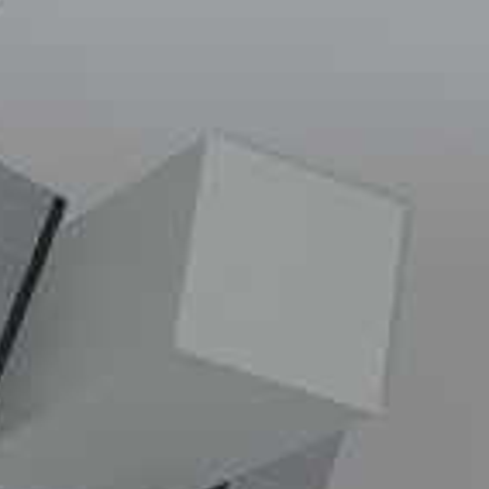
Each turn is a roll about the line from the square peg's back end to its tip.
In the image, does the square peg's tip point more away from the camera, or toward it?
toward
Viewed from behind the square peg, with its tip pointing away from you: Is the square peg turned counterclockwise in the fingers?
no
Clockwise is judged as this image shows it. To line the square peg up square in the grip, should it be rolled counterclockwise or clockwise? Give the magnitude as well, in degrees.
10 deg clockwise
